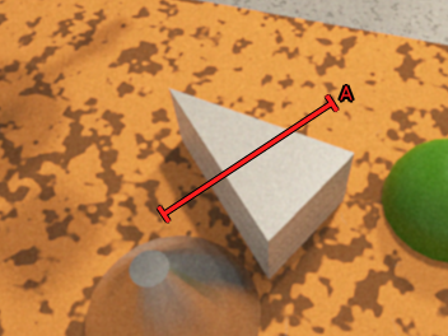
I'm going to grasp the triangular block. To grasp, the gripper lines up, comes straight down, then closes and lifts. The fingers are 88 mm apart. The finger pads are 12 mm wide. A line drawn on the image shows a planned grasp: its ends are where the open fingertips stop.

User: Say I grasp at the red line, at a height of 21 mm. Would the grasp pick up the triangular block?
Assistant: Yes
